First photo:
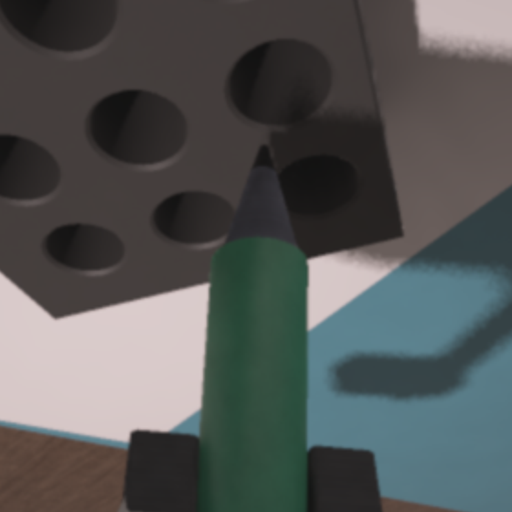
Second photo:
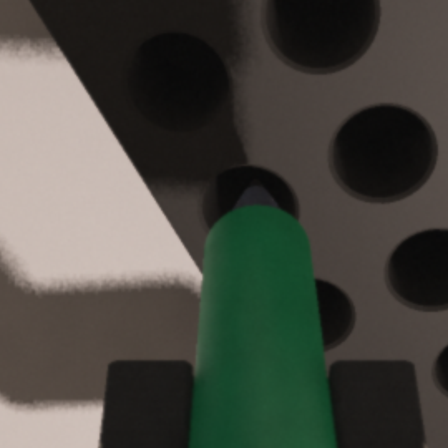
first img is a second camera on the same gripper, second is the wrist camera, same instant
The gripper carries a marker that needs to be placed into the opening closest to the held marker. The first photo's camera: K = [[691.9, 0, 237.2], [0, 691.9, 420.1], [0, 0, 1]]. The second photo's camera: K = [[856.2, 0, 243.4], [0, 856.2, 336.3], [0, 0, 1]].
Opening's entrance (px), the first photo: (280, 88)
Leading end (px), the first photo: (264, 147)
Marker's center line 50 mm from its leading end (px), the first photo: (253, 411)
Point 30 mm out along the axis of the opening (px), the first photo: (294, 234)
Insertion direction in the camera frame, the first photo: [-0.04, -0.92, 0.39]
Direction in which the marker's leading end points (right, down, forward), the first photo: [0.04, -0.93, 0.36]
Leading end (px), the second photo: (255, 183)
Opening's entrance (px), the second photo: (248, 211)
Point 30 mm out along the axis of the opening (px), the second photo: (233, 304)
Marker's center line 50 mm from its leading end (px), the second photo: (259, 352)
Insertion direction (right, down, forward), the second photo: [0.08, -0.61, 0.79]
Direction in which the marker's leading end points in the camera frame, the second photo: [0.00, -0.57, 0.82]
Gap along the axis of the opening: 5 mm
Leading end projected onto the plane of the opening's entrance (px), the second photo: (257, 170)
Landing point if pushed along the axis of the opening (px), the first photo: (262, 126)
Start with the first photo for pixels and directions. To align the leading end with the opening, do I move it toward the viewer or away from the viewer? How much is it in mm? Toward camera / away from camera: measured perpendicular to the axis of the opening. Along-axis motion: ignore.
Toward, 8 mm
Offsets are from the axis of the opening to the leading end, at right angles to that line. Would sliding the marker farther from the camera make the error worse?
Yes
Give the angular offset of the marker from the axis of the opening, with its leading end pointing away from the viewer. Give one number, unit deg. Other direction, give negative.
-1
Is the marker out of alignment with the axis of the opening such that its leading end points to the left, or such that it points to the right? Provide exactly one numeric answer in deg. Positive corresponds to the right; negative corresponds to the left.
5
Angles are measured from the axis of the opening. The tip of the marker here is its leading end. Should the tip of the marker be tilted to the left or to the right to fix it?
The tip should be tilted to the left.
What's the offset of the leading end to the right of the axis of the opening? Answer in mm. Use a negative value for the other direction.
-4
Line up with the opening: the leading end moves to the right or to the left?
Right
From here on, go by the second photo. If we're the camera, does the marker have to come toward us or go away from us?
away from us
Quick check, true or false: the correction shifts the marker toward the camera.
False
